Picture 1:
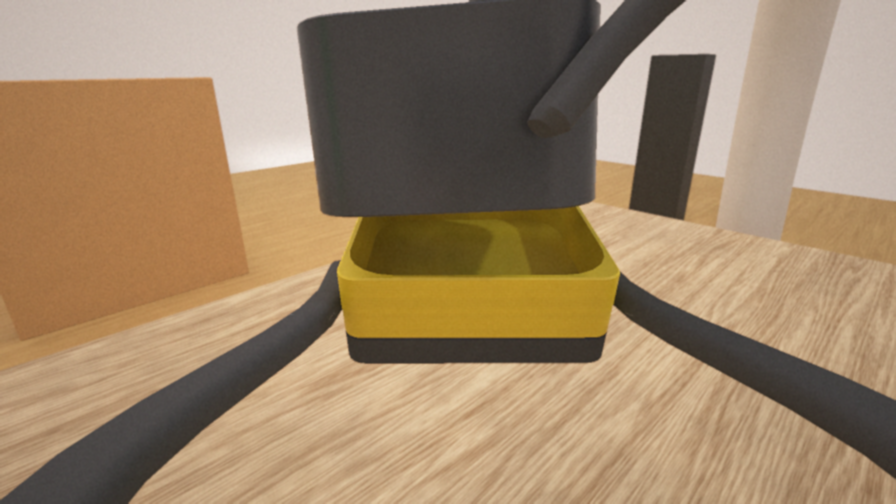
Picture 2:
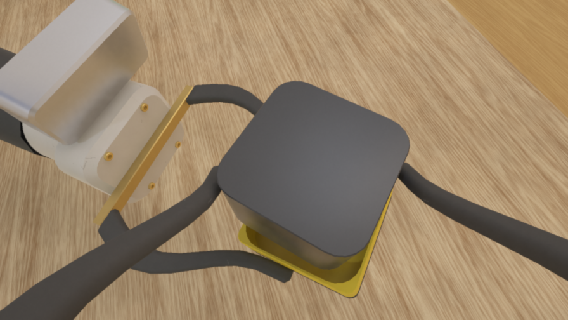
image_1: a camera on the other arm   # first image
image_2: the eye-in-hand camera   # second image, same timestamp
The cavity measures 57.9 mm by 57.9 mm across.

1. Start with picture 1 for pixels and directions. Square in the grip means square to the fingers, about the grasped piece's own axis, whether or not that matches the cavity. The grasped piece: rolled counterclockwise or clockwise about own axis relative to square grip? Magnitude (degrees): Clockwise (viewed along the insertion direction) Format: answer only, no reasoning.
clockwise, 31°
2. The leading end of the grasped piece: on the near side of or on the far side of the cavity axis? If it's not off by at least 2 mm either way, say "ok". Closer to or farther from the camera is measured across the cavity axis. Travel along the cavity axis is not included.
near side
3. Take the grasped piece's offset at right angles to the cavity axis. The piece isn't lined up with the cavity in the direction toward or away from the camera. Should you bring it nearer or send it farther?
Farther
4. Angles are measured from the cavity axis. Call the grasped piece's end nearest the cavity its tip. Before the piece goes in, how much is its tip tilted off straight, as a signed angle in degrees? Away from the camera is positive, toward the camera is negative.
-14°
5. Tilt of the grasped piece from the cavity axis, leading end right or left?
right
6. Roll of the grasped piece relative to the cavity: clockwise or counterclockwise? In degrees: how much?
clockwise, 4°
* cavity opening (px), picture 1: [472, 216]
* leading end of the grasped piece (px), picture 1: [459, 192]
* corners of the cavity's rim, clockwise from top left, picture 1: [377, 178], [558, 178], [618, 274], [340, 275]
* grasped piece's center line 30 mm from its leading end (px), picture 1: [453, 63]
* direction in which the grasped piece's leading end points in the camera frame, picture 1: [0.06, 0.96, 0.26]
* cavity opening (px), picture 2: [314, 205]
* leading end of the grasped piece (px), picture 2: [308, 190]
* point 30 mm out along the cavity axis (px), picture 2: [303, 179]
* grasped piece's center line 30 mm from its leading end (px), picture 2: [314, 162]
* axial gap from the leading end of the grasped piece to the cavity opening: 8.2 mm
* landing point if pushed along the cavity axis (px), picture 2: [311, 196]
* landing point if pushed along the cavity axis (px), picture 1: [459, 222]
